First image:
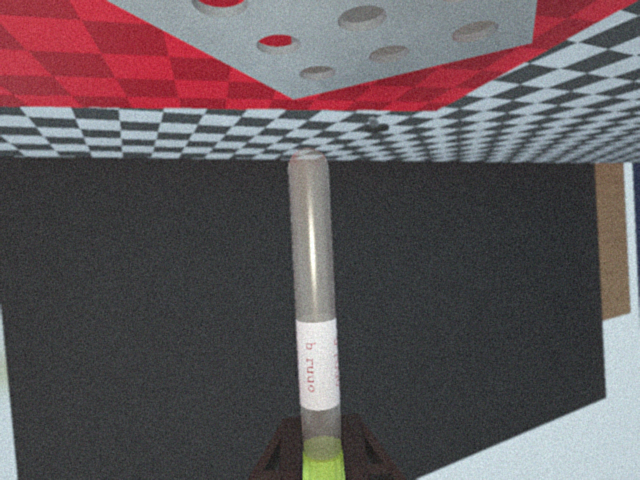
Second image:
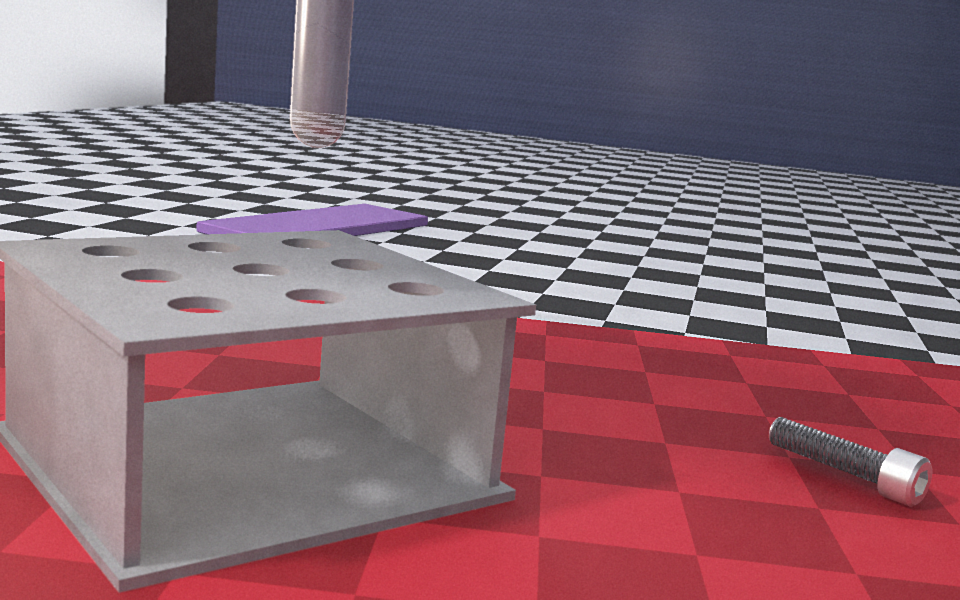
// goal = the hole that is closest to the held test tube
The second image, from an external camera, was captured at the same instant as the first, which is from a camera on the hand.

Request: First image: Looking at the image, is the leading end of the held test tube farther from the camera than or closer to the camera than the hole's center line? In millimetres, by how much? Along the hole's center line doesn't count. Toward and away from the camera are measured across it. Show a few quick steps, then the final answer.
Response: The first image: tip at (307, 148), hole at (278, 45)
The second image: tip at (316, 147), hole at (316, 296)
Let g be the gap along the axis, d the offset away from the first image's camera, and s the offset to the right in the first image
s ≈ 5.9 mm
In the first image it looks 26.1 mm out along the axis: 0.91 g + 0.42 d - 0.01 s = 26.1
In the second image it looks -1.8 mm across the axis (right is positive): 1.0 d - 0.03 s = -1.8
Solving: g = 29.5 mm, d = -1.6 mm
Final answer: Closer, 1.6 mm

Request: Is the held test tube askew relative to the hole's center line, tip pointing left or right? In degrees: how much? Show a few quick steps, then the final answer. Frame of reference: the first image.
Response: Tip at (307, 148)
50 mm back along its center line: (316, 326)
If it were straight, that would be at (320, 326)
The difference has a component of 3.9 px left
At about 3.54 px/mm, that's 3.9 / 3.54 = 1.1 mm
Its rear end leans asin(1.1 / 50) = 1° that way, so its tip points right
Final answer: Right, 1°

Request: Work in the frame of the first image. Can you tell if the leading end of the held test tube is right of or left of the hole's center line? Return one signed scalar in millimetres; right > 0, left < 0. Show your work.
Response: Tip at (307, 148), hole at (278, 45)
Gap along the axis ≈ 29.5 mm
Pushed straight in, it lands at (299, 41)
Its miss has a component of 21.2 px right
Scale that way ≈ 3.6 px/mm
Offset = 21.2 / 3.6 = 5.9 mm
Final answer: 5.9

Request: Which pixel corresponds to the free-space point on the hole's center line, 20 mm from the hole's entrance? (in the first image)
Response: (283, 117)

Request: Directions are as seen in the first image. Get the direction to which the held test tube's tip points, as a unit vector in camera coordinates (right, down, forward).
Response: [-0.05, -1.00, -0.03]

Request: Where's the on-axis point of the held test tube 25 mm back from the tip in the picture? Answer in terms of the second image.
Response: (324, 20)

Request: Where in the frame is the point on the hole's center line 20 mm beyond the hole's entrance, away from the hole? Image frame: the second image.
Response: (322, 198)

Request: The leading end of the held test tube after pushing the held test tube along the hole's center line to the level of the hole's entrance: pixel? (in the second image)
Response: (307, 288)

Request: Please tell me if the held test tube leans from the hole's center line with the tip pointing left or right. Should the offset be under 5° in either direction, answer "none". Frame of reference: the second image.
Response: none
